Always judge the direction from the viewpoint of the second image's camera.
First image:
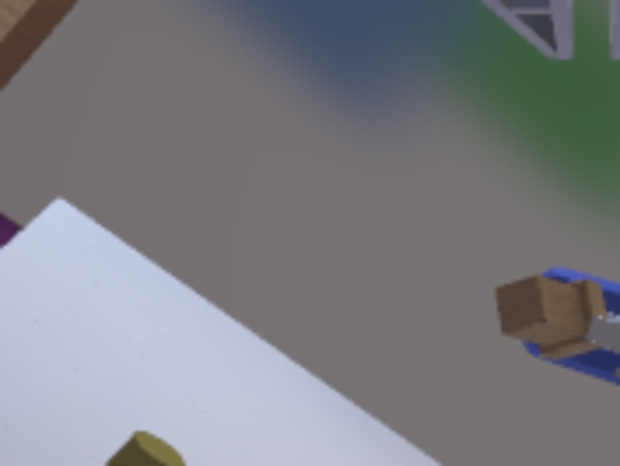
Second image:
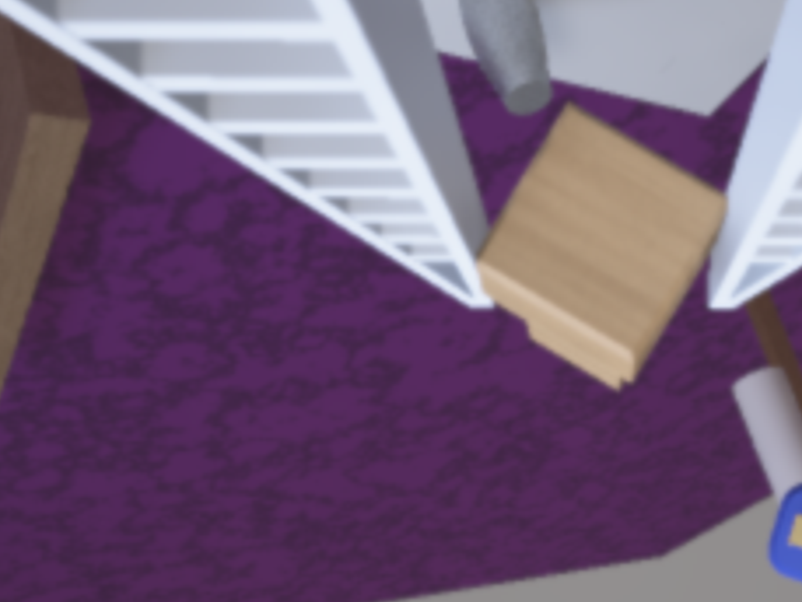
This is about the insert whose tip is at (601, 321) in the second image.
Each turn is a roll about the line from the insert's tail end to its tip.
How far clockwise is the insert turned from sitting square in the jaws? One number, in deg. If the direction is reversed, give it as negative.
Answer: +31
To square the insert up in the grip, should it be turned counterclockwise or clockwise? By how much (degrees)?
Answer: Counterclockwise, 31°
